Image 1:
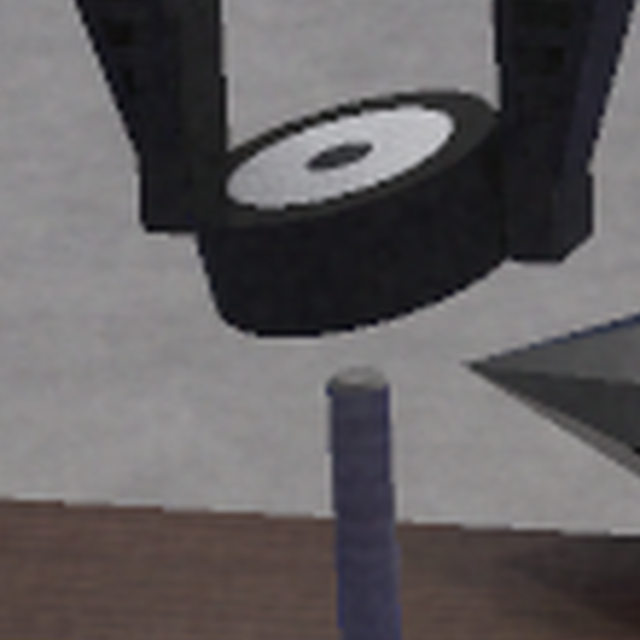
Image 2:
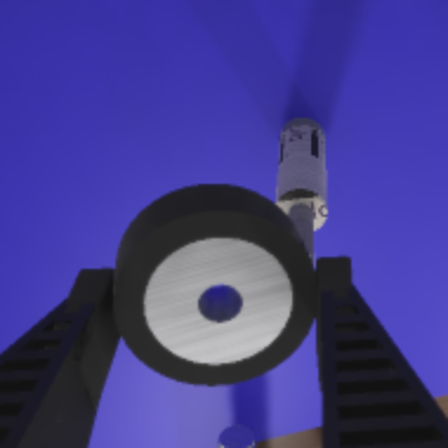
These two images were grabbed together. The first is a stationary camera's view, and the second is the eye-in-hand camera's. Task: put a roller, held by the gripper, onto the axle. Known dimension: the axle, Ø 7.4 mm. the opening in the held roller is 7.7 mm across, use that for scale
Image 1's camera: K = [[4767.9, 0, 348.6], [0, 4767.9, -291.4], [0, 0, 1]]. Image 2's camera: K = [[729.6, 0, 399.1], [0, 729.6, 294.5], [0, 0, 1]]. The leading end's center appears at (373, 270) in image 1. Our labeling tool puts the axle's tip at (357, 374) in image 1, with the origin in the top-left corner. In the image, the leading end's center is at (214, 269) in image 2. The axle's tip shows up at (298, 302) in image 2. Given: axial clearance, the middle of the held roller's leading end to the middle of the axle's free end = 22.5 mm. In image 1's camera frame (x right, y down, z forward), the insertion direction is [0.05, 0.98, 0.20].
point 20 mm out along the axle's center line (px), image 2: (297, 358)
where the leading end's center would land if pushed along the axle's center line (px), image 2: (225, 210)
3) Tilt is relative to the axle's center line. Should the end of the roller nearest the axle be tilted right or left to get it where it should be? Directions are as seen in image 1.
left
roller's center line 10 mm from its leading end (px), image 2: (218, 293)
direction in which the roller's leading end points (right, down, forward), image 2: [-0.29, -0.48, 0.83]
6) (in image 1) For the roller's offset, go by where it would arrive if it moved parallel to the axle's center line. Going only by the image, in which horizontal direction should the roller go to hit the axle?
Leftward
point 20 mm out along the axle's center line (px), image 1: (349, 211)
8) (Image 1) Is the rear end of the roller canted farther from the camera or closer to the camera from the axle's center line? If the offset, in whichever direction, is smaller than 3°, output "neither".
neither
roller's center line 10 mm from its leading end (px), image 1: (348, 187)
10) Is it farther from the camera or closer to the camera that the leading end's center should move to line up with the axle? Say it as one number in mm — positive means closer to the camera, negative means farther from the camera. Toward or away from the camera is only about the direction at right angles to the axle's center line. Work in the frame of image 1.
-29.7
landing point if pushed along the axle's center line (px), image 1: (383, 464)
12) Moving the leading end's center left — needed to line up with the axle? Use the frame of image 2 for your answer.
no
